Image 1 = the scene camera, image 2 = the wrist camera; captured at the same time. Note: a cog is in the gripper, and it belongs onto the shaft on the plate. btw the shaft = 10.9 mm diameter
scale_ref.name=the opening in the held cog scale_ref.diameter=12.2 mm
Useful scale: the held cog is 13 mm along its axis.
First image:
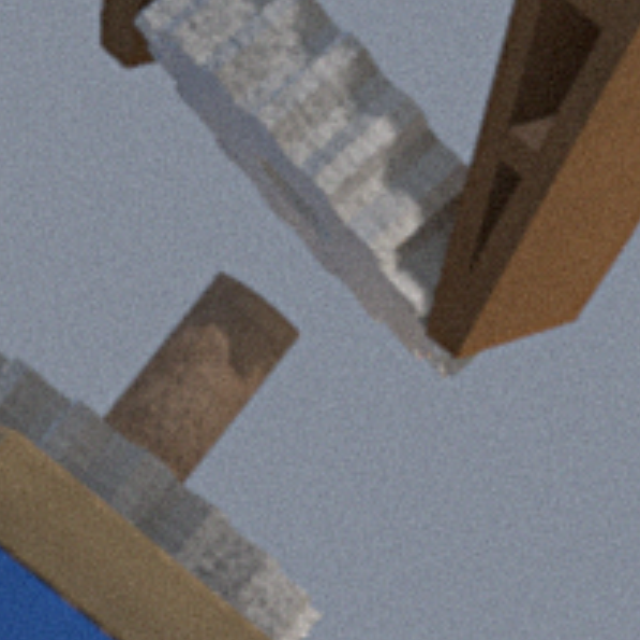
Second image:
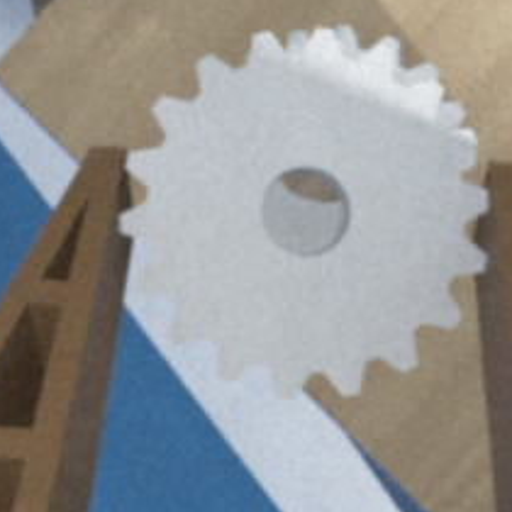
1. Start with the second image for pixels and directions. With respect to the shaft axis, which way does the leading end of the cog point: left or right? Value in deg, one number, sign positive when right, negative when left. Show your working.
Leading end at (301, 213)
10 mm back along its center line: (304, 212)
If it were straight, that would be at (290, 215)
The difference has a component of 13.7 px right
At about 7.2 px/mm, that's 13.7 / 7.2 = 1.9 mm
Its rear end leans asin(1.9 / 10) = 11° that way, so its leading end points left
Final answer: -11

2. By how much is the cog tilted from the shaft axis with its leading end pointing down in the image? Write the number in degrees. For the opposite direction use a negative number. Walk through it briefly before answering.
Leading end at (301, 213)
10 mm back along its center line: (304, 212)
If it were straight, that would be at (290, 215)
The difference has a component of 3.0 px up in the image
At about 7.28 px/mm, that's 3.0 / 7.28 = 0.4 mm
Its rear end leans asin(0.4 / 10) = 2° that way, so its leading end points down in the image
Final answer: 2

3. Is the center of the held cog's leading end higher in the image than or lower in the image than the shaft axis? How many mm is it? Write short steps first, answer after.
Leading end at (301, 213), shaft at (312, 164)
Gap along the axis ≈ 10.1 mm
Pushed straight on, it lands at (310, 212)
Its miss has a component of 48.0 px down in the image
Scale that way ≈ 6.43 px/mm
Offset = 48.0 / 6.43 = 7.5 mm
Final answer: lower, 7.5 mm
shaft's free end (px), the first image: (259, 304)
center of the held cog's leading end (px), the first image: (294, 198)
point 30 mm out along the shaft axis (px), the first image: (432, 85)
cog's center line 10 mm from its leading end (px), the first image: (366, 136)
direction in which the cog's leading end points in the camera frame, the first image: [-0.73, 0.65, -0.23]
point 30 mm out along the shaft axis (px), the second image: (281, 158)
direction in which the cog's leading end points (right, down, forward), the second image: [0.01, 0.08, 1.00]
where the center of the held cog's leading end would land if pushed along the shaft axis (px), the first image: (234, 273)

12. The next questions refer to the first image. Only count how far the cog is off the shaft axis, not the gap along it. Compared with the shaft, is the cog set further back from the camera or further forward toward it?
Further forward

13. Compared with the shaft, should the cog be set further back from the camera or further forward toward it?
Further back

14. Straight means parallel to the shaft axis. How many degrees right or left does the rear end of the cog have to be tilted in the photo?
11° left.

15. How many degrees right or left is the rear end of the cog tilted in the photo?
11° right.

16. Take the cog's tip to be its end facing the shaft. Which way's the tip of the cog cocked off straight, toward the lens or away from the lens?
Away
